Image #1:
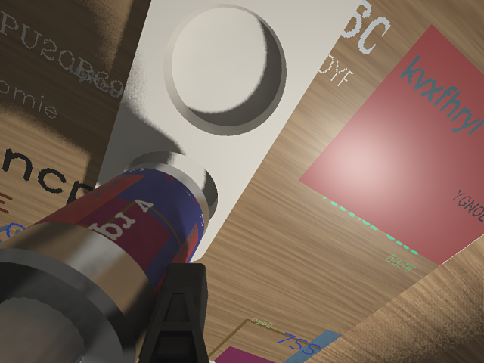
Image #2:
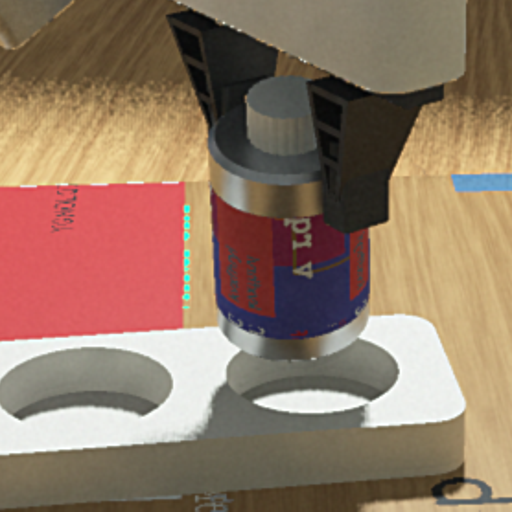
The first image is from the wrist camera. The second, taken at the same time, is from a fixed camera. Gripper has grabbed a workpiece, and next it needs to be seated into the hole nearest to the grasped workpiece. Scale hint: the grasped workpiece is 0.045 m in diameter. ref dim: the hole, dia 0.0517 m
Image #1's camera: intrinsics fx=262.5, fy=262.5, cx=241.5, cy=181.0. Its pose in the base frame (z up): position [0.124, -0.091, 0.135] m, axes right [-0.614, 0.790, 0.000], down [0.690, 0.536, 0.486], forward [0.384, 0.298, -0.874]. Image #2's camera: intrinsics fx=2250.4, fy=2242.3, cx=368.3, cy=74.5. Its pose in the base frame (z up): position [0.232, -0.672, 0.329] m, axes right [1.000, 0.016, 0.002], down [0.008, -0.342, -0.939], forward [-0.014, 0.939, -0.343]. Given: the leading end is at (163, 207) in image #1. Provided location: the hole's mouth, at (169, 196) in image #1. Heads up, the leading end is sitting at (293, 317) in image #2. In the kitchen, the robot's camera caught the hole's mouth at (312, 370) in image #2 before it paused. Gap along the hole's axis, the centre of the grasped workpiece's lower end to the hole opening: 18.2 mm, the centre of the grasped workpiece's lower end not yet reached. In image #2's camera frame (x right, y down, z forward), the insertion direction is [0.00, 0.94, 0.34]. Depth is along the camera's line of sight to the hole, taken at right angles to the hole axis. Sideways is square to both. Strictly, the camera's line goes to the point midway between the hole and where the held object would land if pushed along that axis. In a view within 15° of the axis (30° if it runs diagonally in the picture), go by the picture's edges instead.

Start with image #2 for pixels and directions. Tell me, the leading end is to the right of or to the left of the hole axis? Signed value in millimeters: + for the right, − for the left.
-5.6
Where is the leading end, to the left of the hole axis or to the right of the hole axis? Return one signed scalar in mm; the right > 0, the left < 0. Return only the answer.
-5.6
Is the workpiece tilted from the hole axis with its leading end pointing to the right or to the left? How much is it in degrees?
1° right
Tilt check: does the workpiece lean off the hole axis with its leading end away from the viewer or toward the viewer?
away
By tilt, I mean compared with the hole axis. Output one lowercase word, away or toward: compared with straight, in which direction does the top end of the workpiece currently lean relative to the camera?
toward
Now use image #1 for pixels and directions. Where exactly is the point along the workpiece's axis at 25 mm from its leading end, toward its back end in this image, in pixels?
(133, 238)
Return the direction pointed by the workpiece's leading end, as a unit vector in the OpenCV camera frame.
[0.16, -0.36, 0.92]
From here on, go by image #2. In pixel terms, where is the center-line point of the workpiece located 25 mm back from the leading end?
(291, 249)
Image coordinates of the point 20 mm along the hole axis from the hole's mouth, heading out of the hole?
(312, 310)
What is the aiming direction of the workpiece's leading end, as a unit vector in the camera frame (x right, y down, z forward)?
[0.00, 0.85, 0.53]
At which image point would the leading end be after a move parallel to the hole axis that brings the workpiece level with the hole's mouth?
(293, 372)
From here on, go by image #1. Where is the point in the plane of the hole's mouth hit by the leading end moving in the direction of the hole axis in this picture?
(172, 187)
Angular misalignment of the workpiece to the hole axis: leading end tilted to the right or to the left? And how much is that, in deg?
12° right
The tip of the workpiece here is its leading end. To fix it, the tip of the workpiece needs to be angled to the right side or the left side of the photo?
It needs to be angled to the left side.
